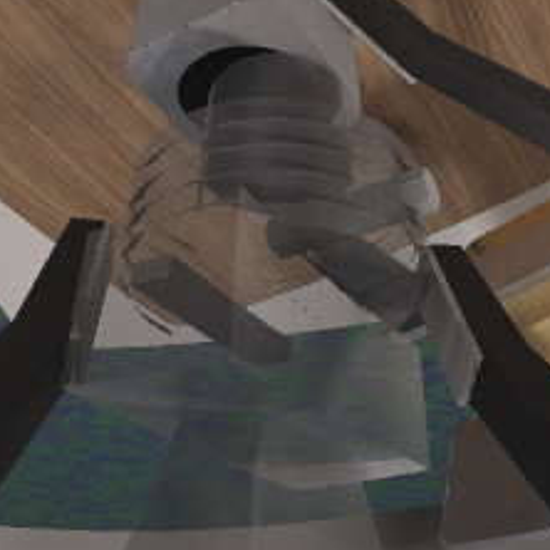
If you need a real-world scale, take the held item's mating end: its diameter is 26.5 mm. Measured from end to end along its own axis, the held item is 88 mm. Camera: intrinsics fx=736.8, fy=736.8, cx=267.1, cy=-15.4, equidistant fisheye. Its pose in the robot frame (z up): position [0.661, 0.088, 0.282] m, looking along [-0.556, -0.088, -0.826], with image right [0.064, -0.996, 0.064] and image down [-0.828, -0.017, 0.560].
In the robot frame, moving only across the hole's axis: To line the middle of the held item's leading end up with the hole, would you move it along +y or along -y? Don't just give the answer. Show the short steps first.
Move right ≈ -5.8 mm, along [0.04, -1.00, 0.07]
Move to the far side ≈ -0.4 mm, along [-1.00, -0.05, -0.08]
y: -5.8 × -1.0 + -0.4 × -0.05 = 5.8 mm
=> +y

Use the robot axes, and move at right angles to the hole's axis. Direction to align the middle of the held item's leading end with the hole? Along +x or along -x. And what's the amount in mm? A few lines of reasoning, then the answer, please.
Move right ≈ -5.8 mm, along [0.04, -1.00, 0.07]
Move to the far side ≈ -0.4 mm, along [-1.00, -0.05, -0.08]
x: -5.8 × 0.04 + -0.4 × -1.0 = 0.2 mm
=> +x, 0.2 mm

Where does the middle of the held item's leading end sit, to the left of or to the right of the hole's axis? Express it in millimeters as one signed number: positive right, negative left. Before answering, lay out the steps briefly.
Tip at (278, 100), hole at (247, 97)
Gap along the axis ≈ 0.3 mm
Pushed straight in, it lands at (278, 99)
Its miss has a component of 30.4 px right
Scale that way ≈ 5.26 px/mm
Offset = 30.4 / 5.26 = 5.8 mm
=> +5.8

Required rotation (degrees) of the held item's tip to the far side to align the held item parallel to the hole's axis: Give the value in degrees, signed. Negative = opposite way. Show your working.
If it were straight, the held item would be seen about 47° from end-on
It's seen about 47° from end-on
Its back end leans 47 - 47 = 0°
=> 0

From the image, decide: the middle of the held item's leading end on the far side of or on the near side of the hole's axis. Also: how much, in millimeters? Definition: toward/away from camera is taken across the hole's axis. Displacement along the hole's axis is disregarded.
Far side, 0.4 mm

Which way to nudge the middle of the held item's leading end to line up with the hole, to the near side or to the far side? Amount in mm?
Near side, 0.4 mm

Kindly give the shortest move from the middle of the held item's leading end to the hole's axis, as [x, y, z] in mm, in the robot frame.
[0.1, 5.8, -0.4]

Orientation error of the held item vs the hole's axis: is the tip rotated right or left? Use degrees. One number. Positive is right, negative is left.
+1

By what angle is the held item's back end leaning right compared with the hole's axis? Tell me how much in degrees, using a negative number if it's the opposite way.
-1

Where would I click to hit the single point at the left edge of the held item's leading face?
(212, 98)

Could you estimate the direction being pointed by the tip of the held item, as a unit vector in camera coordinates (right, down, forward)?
[0.02, -0.62, 0.78]

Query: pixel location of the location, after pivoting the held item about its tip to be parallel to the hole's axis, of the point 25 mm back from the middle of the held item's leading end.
(278, 208)

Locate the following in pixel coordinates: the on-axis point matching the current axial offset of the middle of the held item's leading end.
(247, 98)
